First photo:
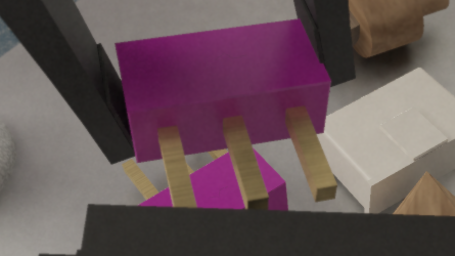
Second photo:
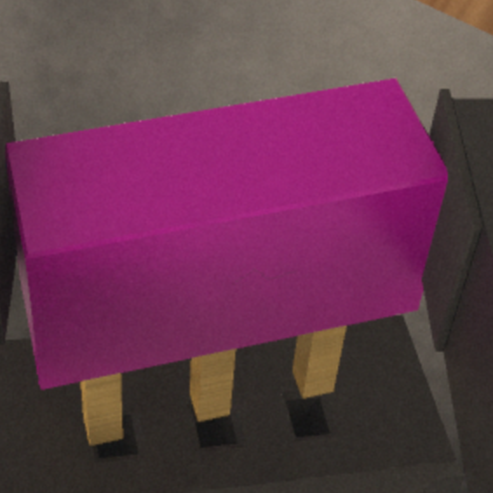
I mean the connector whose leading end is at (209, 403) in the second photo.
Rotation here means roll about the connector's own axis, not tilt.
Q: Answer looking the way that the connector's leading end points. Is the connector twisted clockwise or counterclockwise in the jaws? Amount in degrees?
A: counterclockwise, 15 degrees
